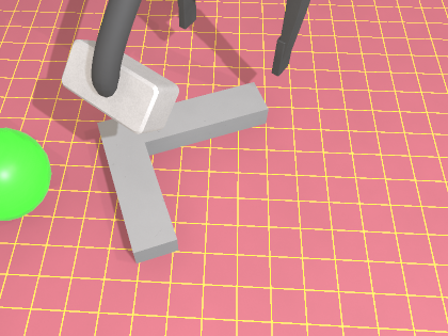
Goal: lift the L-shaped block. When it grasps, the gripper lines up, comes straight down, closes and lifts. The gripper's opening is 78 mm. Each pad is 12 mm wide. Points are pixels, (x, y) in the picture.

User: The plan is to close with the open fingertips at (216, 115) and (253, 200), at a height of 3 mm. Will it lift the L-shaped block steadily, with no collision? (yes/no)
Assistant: no
